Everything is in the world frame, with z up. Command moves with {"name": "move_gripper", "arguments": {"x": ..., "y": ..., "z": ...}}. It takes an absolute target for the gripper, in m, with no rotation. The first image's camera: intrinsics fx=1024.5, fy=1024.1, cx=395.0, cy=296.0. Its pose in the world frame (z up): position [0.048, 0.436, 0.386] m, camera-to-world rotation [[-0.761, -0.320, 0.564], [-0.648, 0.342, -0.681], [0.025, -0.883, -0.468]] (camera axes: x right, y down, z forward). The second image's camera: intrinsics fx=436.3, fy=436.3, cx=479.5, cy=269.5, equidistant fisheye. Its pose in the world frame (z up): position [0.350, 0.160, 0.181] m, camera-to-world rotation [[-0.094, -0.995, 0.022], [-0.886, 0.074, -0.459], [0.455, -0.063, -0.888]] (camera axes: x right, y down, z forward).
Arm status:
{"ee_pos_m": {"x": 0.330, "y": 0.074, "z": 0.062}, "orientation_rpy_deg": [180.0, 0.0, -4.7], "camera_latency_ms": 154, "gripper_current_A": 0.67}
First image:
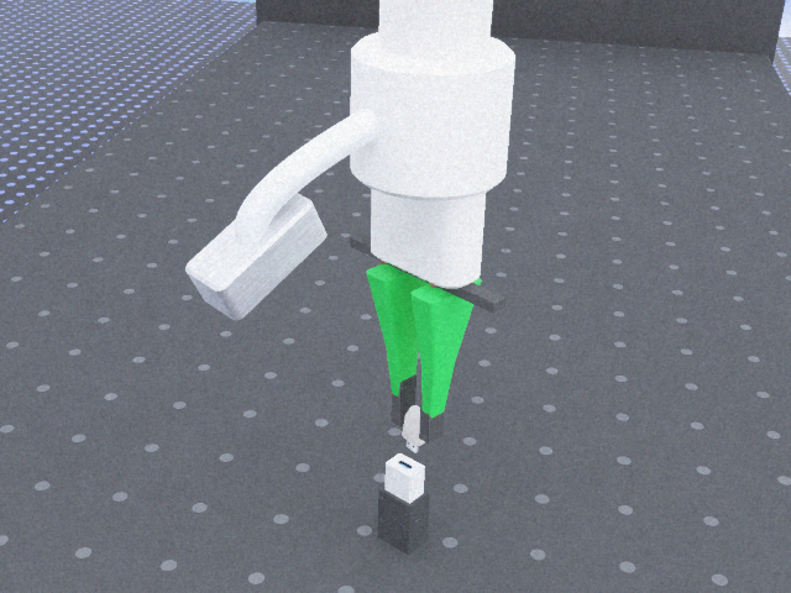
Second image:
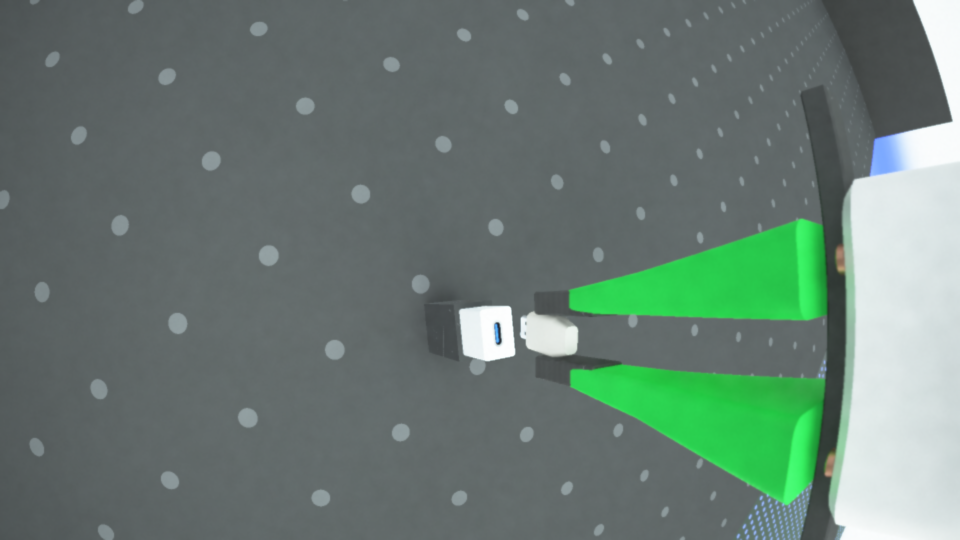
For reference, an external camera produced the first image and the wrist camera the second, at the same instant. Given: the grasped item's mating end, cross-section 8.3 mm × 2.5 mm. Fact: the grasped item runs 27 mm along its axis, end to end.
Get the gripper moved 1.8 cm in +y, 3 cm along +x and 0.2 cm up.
{"name": "move_gripper", "arguments": {"x": 0.360, "y": 0.092, "z": 0.064}}
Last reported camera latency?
154 ms
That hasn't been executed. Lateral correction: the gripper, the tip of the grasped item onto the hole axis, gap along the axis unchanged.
{"name": "move_gripper", "arguments": {"x": 0.328, "y": 0.082, "z": 0.062}}
